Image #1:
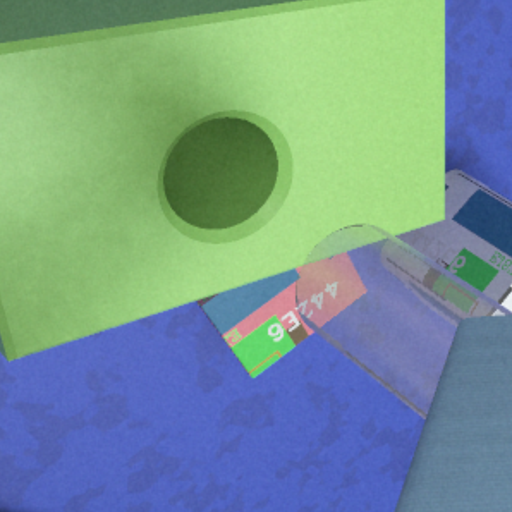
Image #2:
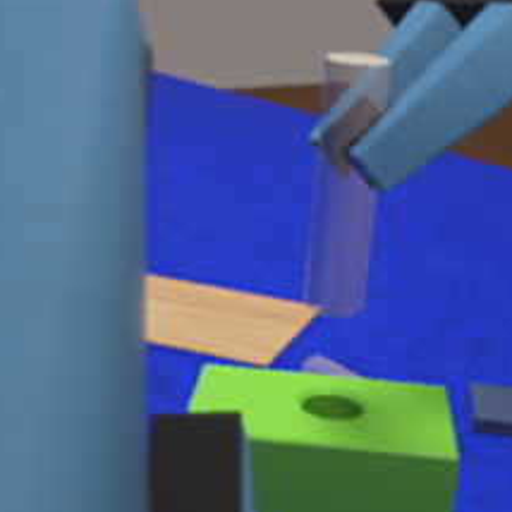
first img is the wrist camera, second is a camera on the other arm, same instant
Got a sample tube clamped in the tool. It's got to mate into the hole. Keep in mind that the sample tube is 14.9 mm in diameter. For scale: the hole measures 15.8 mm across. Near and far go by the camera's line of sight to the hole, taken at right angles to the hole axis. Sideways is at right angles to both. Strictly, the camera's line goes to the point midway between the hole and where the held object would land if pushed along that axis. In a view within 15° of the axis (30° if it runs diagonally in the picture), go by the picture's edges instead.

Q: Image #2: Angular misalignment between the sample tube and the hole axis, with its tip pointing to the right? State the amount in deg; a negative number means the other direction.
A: -1
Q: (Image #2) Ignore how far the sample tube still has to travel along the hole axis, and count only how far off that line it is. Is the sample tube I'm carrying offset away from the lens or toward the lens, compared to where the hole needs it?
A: It's offset away from the lens.
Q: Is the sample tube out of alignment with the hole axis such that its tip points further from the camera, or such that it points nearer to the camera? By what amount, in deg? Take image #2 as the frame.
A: further, 3 degrees
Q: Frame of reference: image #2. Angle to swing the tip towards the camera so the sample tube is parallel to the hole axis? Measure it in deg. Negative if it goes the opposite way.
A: 3
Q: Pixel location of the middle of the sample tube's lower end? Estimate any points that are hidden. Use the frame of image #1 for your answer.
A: (347, 278)
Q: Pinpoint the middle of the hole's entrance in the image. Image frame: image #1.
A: (228, 178)
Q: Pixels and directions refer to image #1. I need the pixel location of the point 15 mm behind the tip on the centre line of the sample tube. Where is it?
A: (419, 329)
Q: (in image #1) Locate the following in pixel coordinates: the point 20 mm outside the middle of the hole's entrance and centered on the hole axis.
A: (312, 240)
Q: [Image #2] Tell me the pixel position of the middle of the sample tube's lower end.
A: (333, 306)
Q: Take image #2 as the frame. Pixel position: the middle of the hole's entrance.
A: (332, 402)
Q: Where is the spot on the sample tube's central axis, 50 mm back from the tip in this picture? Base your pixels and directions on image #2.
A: (353, 111)
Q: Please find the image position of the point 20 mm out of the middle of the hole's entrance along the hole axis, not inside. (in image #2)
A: (338, 329)
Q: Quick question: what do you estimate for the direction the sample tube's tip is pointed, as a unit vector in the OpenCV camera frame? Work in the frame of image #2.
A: [-0.07, 0.95, 0.31]
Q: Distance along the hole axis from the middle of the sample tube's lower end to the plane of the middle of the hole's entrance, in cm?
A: 2.45 cm
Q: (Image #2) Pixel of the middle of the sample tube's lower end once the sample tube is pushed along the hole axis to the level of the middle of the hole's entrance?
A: (325, 395)
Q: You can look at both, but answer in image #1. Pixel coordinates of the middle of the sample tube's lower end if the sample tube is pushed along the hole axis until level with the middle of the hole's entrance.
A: (244, 201)
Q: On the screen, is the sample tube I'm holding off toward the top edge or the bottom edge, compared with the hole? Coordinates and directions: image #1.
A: bottom
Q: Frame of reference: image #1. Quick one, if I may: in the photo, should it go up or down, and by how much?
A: Up, 1.1 mm
